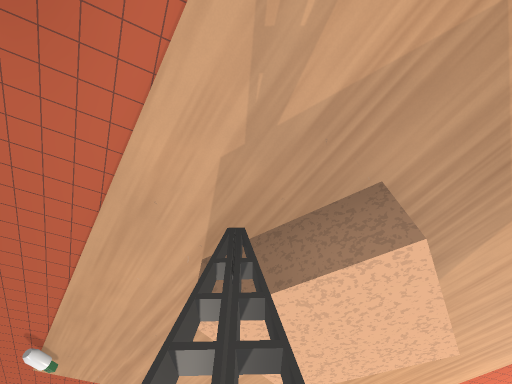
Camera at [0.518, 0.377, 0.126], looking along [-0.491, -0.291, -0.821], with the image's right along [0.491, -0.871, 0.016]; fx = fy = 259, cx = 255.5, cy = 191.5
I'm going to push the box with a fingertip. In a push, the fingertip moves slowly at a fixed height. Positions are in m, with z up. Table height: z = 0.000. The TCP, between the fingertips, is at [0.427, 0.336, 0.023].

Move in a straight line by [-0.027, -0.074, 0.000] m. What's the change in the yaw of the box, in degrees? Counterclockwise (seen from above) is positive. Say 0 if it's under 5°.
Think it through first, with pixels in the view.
The push goes from [236, 232] to [316, 296].
In the view, it goes mostly right.
The center of mass is at [327, 305].
The push's line passes through the center of mass.
Pushing right, through the center of mass, slides it with almost no turn.
Answer: 0

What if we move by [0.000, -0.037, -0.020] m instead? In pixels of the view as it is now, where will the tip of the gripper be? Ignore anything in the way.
[289, 231]

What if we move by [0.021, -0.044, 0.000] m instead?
[325, 235]
